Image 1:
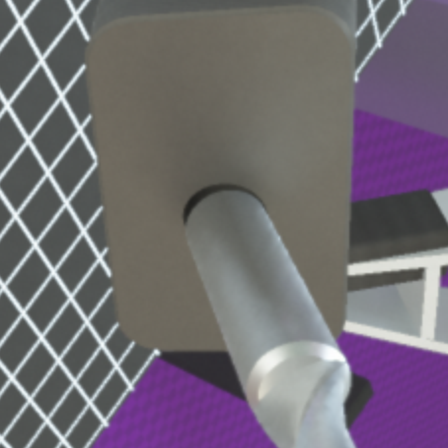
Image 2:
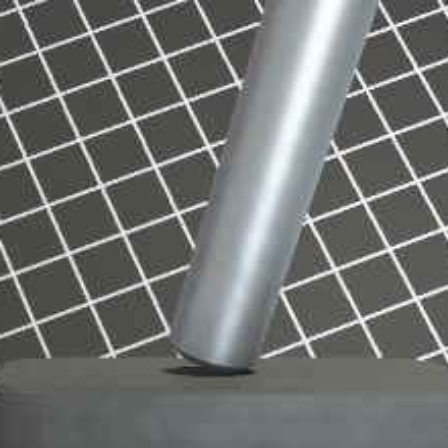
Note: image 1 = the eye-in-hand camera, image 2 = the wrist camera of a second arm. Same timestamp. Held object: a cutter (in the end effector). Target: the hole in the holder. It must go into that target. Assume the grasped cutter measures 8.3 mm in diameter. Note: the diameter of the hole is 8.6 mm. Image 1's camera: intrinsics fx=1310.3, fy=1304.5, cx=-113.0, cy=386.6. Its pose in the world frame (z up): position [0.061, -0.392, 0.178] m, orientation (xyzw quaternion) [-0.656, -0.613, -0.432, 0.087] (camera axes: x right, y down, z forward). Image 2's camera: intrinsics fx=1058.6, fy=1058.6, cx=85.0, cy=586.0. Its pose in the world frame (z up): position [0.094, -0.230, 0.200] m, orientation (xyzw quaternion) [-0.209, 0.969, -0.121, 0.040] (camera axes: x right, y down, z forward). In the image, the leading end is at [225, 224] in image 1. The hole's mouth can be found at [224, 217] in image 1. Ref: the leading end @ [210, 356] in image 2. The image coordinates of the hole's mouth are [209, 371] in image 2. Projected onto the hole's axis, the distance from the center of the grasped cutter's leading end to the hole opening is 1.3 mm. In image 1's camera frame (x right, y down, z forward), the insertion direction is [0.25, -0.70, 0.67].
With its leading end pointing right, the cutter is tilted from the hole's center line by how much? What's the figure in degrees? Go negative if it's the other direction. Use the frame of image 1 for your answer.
-12
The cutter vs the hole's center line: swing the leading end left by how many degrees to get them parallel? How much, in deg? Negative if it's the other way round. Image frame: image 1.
-12
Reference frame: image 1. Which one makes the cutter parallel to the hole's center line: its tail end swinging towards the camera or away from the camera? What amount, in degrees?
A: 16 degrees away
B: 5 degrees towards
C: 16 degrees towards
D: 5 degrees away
A
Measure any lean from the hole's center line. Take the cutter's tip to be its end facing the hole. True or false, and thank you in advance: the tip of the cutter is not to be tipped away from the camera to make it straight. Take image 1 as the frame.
True
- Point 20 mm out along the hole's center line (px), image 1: [209, 346]
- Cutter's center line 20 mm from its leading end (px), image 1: [263, 310]
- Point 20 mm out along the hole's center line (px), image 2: [217, 136]
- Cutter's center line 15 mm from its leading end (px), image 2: [262, 190]
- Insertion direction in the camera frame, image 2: [0.00, 0.95, 0.31]
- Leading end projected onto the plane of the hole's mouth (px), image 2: [209, 371]
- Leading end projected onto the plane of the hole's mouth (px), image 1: [225, 217]
